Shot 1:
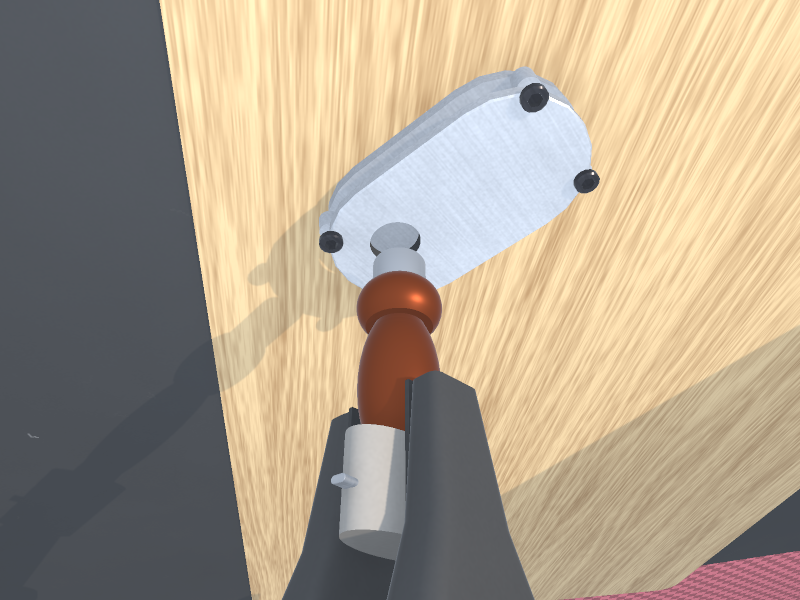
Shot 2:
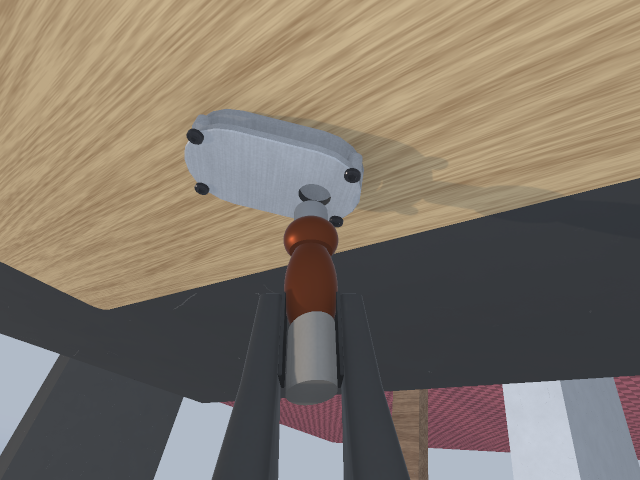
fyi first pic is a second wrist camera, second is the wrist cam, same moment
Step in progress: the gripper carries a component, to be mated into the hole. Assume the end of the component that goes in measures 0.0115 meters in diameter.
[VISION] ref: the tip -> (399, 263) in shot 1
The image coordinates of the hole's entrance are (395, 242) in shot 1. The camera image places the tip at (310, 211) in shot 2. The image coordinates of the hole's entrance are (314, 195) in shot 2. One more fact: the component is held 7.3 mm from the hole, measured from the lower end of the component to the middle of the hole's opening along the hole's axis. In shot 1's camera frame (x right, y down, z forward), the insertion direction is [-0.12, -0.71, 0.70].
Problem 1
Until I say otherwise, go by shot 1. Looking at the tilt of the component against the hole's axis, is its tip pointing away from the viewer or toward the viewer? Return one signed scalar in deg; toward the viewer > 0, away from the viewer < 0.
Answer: +7
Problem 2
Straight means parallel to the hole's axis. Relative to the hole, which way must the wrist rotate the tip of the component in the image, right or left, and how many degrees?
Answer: Left, 8 degrees
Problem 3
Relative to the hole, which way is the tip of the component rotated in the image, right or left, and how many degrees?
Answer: Right, 8 degrees
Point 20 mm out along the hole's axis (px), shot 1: (406, 304)
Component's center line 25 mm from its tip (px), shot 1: (399, 361)
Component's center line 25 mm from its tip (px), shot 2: (310, 274)
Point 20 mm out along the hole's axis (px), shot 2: (303, 241)
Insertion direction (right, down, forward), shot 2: [0.18, -0.79, 0.58]
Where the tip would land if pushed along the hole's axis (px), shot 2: (314, 195)
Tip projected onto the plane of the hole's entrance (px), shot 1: (395, 242)
